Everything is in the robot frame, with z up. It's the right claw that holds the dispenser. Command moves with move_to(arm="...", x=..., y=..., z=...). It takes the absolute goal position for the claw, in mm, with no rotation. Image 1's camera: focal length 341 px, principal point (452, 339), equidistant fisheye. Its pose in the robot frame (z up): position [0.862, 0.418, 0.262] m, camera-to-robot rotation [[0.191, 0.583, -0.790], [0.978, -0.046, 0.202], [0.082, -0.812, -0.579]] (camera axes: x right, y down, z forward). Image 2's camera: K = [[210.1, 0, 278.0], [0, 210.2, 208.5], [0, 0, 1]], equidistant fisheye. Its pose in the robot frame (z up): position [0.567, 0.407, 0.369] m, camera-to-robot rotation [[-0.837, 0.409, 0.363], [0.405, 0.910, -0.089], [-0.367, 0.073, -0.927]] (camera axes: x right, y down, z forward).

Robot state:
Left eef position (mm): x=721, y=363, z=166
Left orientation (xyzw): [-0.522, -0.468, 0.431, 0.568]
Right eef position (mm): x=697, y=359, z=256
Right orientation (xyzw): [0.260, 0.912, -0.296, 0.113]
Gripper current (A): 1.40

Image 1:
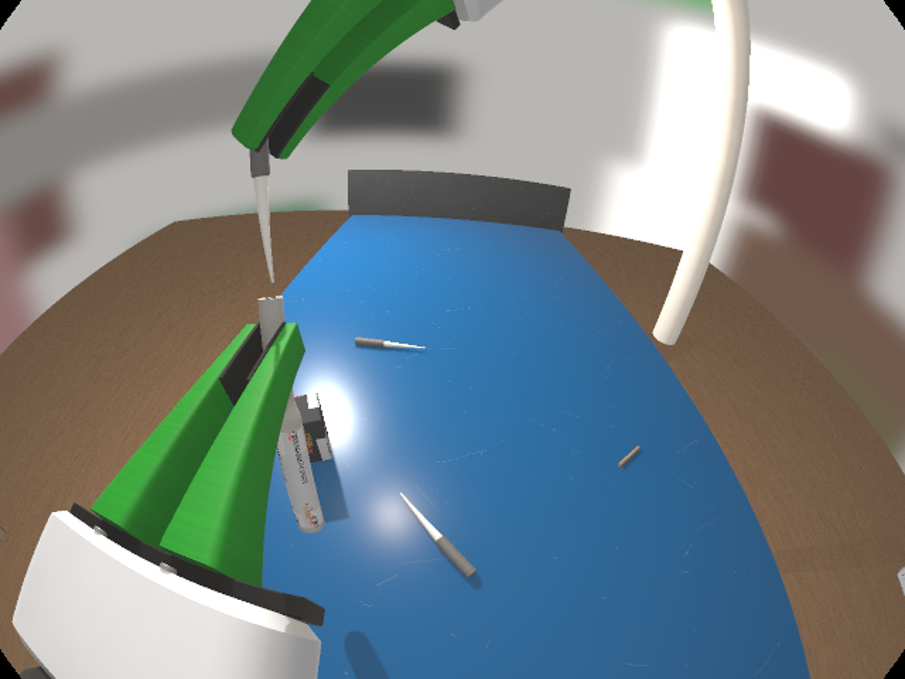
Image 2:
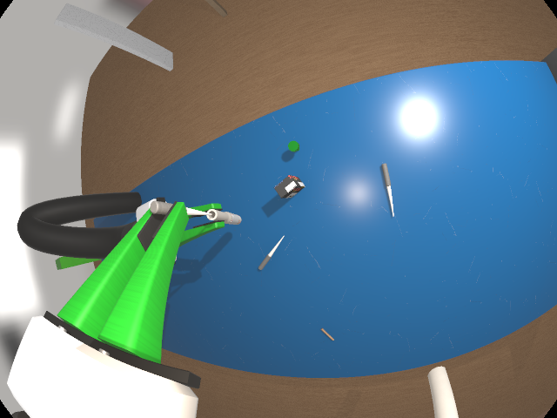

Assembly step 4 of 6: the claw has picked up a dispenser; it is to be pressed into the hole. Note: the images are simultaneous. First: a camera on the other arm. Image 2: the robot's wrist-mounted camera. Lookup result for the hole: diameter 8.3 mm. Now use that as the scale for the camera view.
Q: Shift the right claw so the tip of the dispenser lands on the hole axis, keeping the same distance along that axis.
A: move_to(arm="right", x=699, y=358, z=257)
